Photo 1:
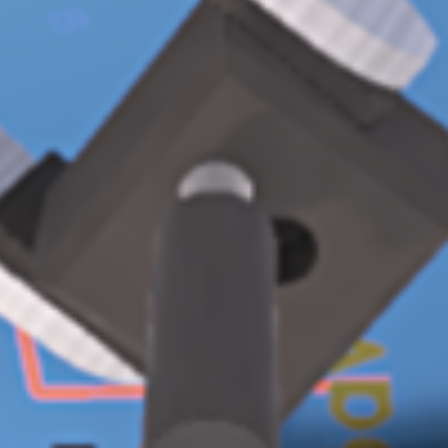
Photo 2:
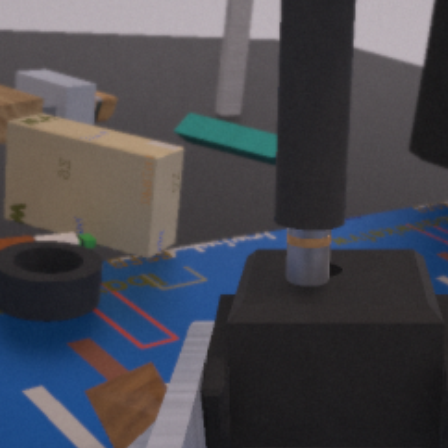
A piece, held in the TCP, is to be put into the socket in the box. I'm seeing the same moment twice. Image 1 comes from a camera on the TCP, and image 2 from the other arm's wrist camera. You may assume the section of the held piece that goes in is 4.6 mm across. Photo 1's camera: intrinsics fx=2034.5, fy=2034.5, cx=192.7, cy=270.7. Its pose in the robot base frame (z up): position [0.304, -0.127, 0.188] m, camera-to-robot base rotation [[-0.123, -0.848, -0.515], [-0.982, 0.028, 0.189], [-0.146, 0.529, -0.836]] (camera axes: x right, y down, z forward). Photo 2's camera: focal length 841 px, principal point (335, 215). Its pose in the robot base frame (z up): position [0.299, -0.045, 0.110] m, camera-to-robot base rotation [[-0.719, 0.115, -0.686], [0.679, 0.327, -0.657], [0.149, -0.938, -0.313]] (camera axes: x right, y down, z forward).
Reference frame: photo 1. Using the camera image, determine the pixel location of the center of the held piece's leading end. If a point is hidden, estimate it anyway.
(216, 193)

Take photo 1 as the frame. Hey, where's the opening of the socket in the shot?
(279, 251)

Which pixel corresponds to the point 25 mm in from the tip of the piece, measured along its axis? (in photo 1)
(211, 410)

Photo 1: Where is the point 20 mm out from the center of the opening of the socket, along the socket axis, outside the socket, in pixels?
(283, 404)

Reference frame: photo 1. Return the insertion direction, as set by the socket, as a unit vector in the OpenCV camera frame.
[0.03, -0.45, 0.89]

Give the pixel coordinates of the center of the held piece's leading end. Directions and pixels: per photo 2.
(307, 279)

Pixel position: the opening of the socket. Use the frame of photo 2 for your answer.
(319, 270)

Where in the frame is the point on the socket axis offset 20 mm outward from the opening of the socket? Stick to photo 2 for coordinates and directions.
(318, 94)

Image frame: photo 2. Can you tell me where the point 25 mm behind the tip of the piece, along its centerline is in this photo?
(316, 40)

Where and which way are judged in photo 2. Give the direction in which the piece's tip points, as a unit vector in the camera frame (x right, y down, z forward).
[-0.05, 0.97, 0.24]

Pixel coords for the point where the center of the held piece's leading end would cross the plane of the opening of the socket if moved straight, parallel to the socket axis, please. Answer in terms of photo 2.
(307, 289)

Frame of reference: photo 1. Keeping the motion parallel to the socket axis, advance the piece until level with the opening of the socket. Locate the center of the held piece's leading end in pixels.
(216, 186)

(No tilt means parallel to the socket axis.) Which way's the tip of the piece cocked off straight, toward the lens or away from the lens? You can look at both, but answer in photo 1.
Toward

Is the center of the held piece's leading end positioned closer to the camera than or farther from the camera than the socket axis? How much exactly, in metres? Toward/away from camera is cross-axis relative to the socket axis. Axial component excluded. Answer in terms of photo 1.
Closer, 0.0047 m
